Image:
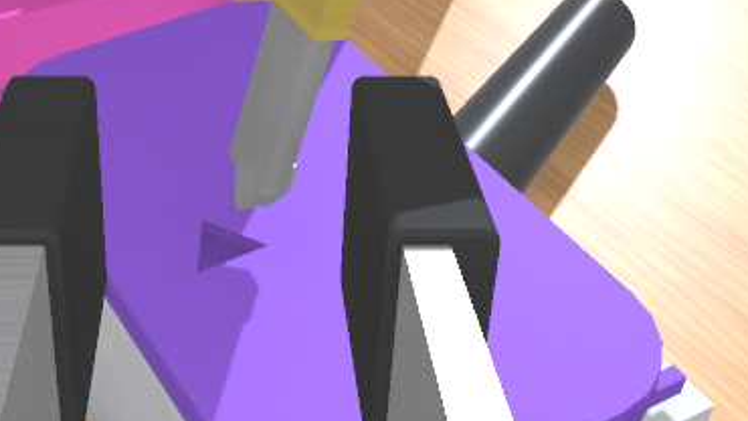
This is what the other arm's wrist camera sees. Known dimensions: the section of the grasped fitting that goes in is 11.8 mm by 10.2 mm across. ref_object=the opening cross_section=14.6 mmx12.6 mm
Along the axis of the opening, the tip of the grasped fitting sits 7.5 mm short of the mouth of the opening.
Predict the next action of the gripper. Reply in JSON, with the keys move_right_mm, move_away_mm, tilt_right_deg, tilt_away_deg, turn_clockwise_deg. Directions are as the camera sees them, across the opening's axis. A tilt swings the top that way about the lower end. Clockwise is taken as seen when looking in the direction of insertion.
{"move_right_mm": -5.0, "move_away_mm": -3.5, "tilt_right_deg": -15, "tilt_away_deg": -5, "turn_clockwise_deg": 0}
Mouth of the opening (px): (222, 245)
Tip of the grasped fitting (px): (248, 200)
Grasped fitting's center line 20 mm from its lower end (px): (276, 109)
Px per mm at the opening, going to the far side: 3.7
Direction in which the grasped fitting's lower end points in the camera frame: [-0.23, 0.77, 0.59]
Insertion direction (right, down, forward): [0.04, 0.74, 0.67]
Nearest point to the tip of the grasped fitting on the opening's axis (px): (221, 214)
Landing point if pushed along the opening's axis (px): (249, 231)
